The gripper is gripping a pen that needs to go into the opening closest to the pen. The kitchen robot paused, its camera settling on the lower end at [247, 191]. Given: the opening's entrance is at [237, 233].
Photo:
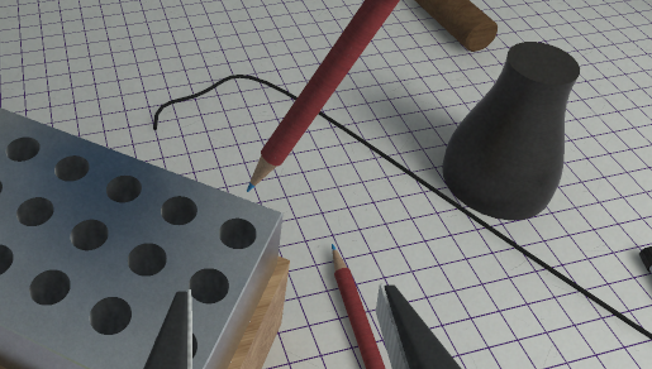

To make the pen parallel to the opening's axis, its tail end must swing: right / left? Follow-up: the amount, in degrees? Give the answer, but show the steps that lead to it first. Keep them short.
Lower end at [247, 191]
50 mm back along its center line: [309, 103]
If it were straight, that would be at [253, 101]
The difference has a component of 57.5 px right
At about 2.71 px/mm, that's 57.5 / 2.71 = 21.2 mm
Its tail end leans asin(21.2 / 50) = 25° that way, so its lower end points left
So: Left, 25 degrees
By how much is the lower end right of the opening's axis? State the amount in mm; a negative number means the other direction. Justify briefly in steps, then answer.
Lower end at [247, 191], opening at [237, 233]
Gap along the axis ≈ 34.8 mm
Pushed straight in, it lands at [244, 242]
Its miss has a component of 7.1 px right
Scale that way ≈ 2.24 px/mm
Offset = 7.1 / 2.24 = 3.2 mm
So: 3.2
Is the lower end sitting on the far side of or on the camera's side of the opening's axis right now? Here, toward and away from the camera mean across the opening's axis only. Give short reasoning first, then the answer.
Lower end at [247, 191], opening at [237, 233]
Gap along the axis ≈ 34.8 mm
Pushed straight in, it lands at [244, 242]
Its miss has a component of 8.4 px towards the camera
Scale that way ≈ 1.84 px/mm
Offset = 8.4 / 1.84 = 4.6 mm
So: Camera's side
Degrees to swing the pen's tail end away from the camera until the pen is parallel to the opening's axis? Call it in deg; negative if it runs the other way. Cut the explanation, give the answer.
-9
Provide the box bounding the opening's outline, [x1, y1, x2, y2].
[218, 218, 256, 249]
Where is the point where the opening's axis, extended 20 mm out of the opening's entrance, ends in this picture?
[239, 204]
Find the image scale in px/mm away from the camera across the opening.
1.8
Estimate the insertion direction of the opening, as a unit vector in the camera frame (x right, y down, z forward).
[-0.01, 0.76, 0.64]
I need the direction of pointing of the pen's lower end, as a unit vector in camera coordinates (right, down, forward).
[-0.44, 0.75, 0.50]
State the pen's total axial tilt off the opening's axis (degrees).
26 degrees
